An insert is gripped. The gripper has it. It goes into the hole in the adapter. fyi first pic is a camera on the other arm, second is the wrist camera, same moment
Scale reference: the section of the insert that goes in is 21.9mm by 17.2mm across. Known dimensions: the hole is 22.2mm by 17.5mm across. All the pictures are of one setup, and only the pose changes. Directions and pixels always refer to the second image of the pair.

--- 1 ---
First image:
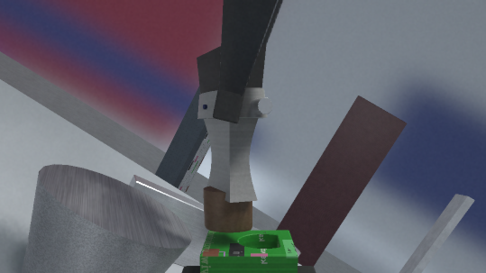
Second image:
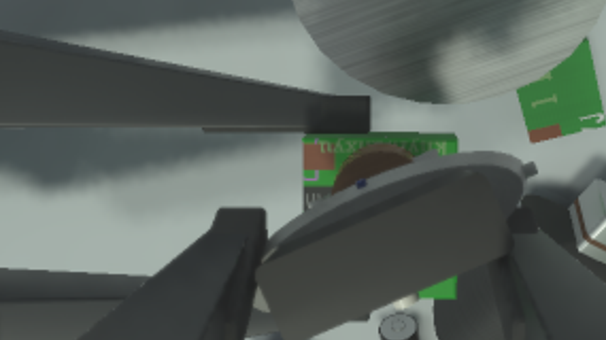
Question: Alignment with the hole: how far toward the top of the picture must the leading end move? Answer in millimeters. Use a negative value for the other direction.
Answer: -14.3
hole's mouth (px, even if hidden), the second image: (382, 246)
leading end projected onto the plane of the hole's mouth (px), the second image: (382, 186)
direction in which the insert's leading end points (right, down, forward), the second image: [-0.01, -0.12, 0.99]

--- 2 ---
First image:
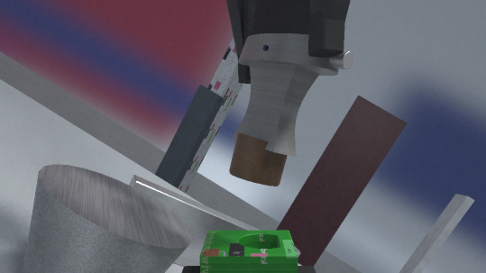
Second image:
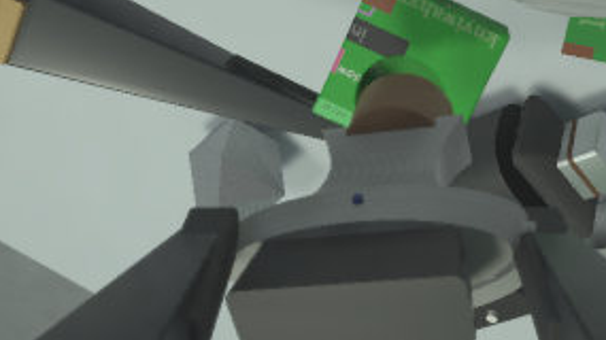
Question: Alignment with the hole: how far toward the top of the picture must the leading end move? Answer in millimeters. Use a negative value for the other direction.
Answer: -3.5
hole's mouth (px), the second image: (400, 99)
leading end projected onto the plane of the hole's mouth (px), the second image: (410, 86)
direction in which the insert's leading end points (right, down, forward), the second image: [0.15, -0.51, 0.85]

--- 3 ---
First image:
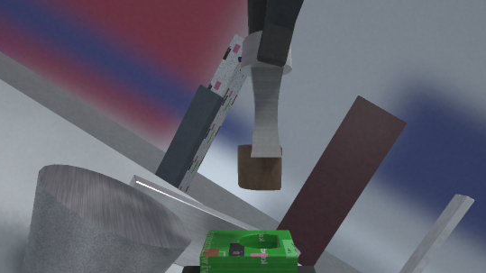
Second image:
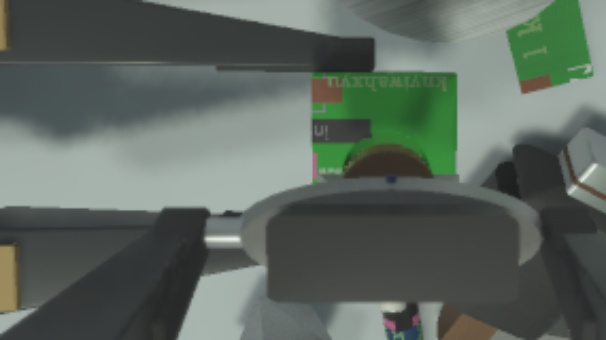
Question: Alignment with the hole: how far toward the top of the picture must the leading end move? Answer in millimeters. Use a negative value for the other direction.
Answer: 0.0
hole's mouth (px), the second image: (386, 175)
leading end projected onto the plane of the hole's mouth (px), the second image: (386, 175)
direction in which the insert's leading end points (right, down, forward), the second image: [-0.01, -0.12, 0.99]
